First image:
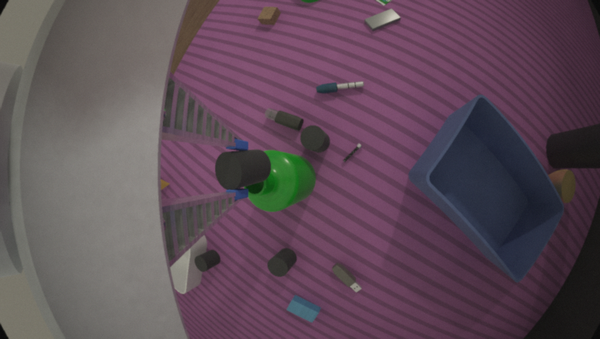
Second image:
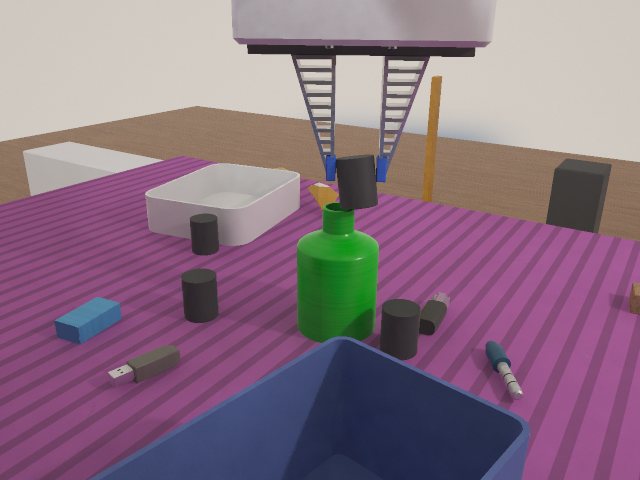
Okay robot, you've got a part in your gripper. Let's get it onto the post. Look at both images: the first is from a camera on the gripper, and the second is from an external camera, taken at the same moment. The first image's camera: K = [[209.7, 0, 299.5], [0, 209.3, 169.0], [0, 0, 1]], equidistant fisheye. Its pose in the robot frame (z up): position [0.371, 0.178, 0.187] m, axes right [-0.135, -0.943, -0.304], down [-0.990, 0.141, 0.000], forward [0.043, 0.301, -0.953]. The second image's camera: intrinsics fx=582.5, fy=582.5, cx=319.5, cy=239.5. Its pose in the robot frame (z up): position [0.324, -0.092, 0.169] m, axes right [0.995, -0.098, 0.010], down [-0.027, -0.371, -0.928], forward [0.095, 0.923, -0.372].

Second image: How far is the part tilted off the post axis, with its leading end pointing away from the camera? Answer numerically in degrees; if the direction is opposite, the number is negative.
-9

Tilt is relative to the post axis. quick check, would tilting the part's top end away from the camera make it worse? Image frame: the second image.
yes

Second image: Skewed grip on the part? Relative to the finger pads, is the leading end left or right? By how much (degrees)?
right, 7 deg

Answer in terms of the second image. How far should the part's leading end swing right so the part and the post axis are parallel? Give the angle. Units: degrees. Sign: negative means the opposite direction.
-7

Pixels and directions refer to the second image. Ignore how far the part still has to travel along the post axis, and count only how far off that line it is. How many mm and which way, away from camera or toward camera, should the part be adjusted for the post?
4.6 mm away from the camera.

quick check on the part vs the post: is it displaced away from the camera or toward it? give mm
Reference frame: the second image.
toward the camera, 4.6 mm

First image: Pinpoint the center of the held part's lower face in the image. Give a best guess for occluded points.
[257, 165]

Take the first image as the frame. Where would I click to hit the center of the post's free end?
[254, 182]

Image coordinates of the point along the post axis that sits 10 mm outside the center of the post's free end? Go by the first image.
[246, 183]

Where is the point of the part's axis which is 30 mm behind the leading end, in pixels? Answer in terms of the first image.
[228, 171]

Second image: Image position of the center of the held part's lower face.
[359, 206]

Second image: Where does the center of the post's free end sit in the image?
[338, 206]

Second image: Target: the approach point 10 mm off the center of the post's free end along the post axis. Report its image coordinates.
[339, 191]

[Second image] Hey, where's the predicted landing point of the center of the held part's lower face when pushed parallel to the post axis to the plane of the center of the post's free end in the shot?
[359, 209]

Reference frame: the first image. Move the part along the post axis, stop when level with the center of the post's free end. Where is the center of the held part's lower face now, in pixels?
[259, 165]
